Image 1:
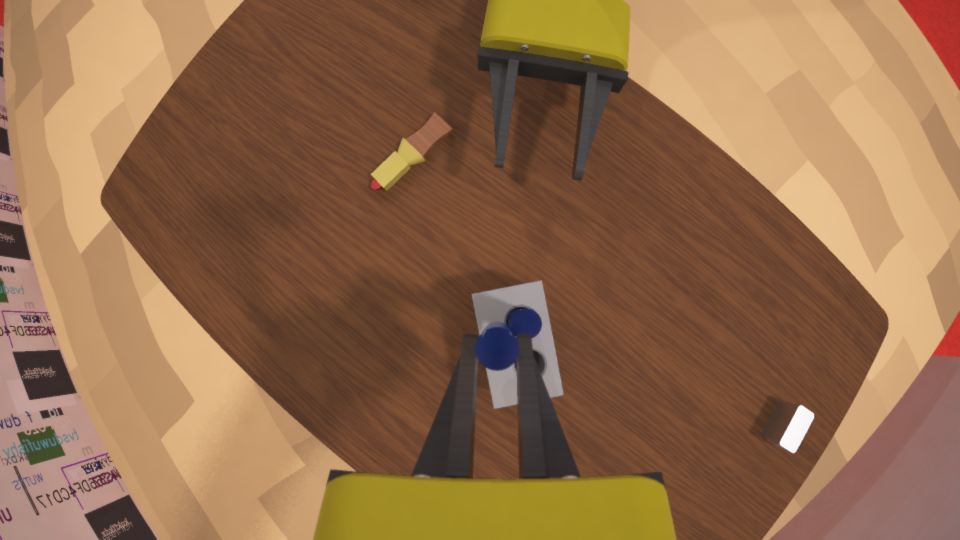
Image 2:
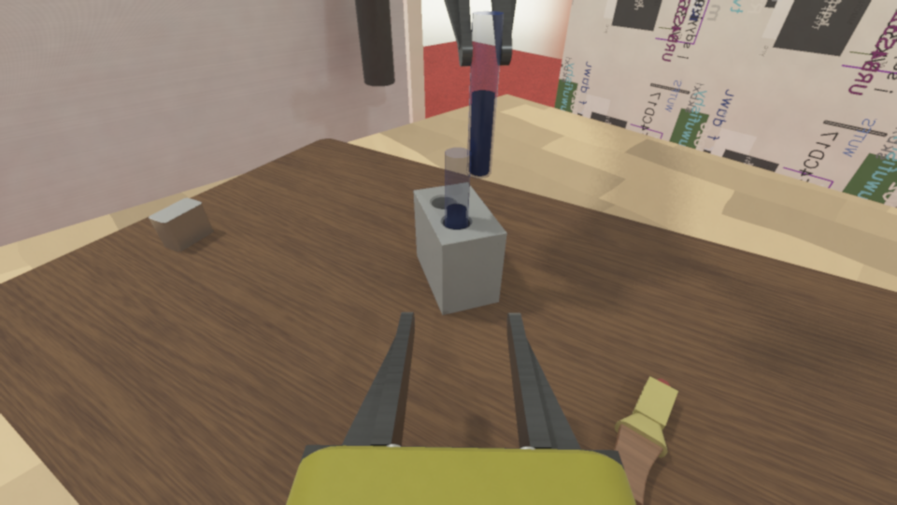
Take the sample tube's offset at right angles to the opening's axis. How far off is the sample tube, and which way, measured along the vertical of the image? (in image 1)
17 mm toward the top
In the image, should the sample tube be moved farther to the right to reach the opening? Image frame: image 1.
Yes
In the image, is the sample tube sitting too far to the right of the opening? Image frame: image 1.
No
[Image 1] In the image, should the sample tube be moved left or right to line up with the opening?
Right
